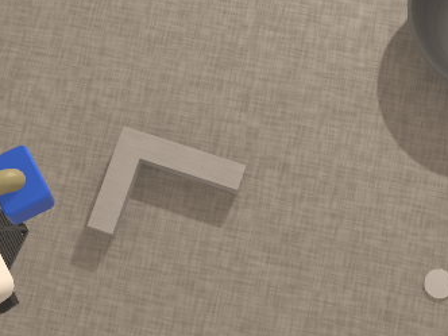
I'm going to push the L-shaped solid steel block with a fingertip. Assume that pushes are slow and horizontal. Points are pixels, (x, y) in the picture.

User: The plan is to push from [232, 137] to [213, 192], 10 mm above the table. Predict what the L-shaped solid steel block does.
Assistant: It slides, and turns clockwise by about 30° (seen from above).
